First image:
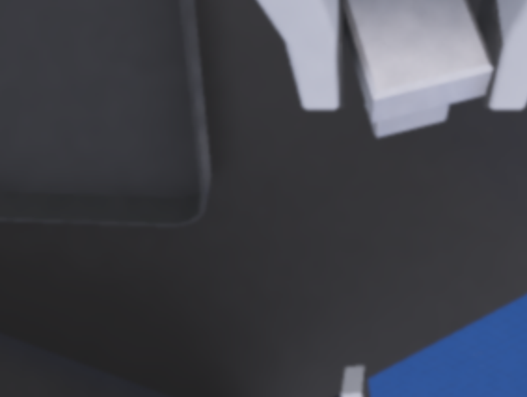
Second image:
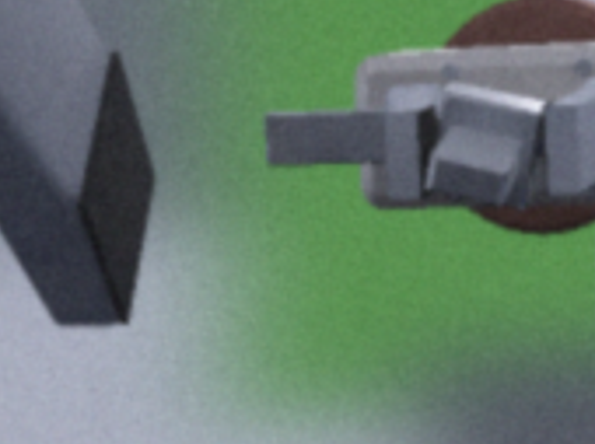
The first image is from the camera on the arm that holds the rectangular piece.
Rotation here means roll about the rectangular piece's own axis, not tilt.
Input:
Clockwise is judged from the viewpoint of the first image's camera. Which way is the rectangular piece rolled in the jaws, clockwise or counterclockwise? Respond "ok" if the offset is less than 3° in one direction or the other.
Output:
Counterclockwise

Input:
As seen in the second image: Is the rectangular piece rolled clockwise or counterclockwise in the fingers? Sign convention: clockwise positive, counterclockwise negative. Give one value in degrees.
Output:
15

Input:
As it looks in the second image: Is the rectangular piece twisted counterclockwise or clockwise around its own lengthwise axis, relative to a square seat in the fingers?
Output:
Clockwise
